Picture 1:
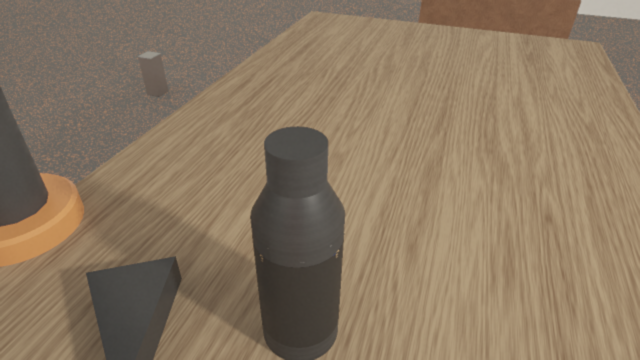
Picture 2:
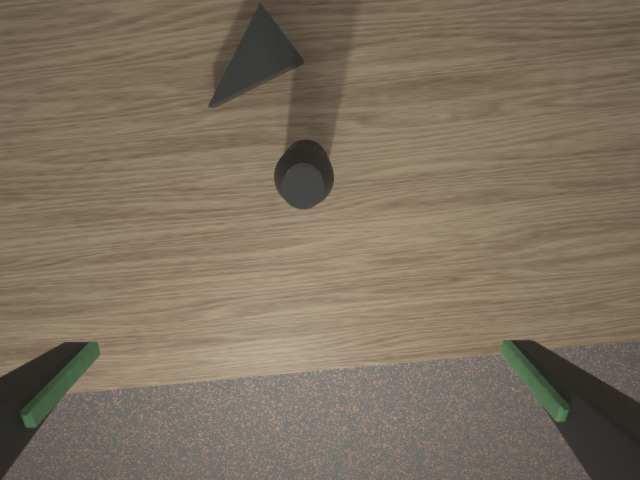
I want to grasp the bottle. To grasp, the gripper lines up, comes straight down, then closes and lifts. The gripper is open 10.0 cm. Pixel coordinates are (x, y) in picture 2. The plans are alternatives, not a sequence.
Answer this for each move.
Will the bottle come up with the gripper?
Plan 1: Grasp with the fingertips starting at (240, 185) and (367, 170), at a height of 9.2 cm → Yes
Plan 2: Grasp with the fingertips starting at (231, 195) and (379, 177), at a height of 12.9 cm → Yes
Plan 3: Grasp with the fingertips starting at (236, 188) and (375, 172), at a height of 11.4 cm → Yes
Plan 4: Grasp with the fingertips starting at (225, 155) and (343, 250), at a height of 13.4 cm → No
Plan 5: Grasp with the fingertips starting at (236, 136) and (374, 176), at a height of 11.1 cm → No
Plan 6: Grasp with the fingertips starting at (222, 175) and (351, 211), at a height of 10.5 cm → No
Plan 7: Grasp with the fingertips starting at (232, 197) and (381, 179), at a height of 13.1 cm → Yes
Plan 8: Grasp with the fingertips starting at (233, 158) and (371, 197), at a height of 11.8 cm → Yes
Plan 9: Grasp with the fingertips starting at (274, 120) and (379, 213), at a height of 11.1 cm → No
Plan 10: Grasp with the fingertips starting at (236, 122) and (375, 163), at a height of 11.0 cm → No
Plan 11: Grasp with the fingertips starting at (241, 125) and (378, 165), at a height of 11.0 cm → No
